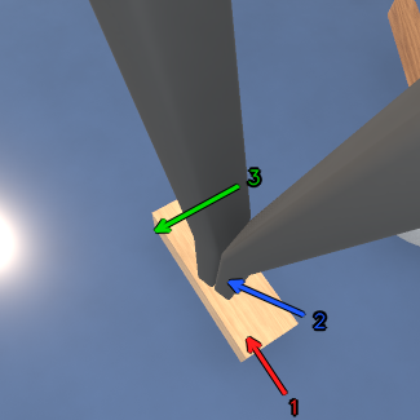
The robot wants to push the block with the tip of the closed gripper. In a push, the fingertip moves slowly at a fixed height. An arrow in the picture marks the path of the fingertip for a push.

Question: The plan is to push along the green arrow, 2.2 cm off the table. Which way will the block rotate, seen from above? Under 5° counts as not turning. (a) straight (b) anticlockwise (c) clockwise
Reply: b
